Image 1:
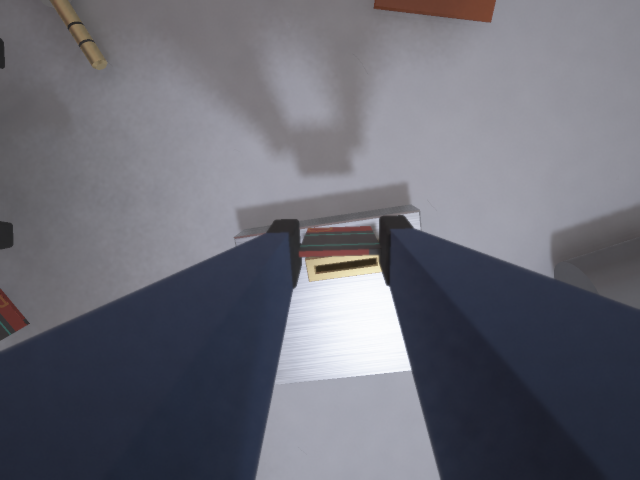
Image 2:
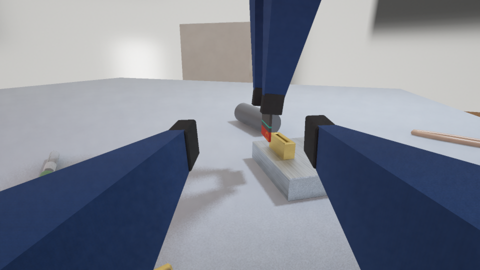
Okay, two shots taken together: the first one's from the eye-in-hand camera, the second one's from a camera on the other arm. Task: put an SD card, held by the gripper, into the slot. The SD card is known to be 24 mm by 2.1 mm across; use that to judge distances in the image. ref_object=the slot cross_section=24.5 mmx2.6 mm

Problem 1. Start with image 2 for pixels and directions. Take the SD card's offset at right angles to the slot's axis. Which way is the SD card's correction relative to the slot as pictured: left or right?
Right
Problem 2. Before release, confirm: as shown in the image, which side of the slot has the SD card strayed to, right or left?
Left
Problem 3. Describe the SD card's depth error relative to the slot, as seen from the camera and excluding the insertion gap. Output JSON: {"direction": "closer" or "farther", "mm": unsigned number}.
{"direction": "closer", "mm": 7}
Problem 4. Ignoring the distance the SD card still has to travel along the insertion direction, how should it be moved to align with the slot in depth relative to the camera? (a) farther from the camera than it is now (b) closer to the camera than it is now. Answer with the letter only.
a
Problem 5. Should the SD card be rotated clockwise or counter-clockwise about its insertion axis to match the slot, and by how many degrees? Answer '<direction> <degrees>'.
counter-clockwise 7
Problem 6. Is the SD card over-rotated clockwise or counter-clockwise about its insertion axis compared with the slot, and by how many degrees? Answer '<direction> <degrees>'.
clockwise 7
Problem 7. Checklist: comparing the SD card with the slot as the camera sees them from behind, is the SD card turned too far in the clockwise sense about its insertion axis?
Yes
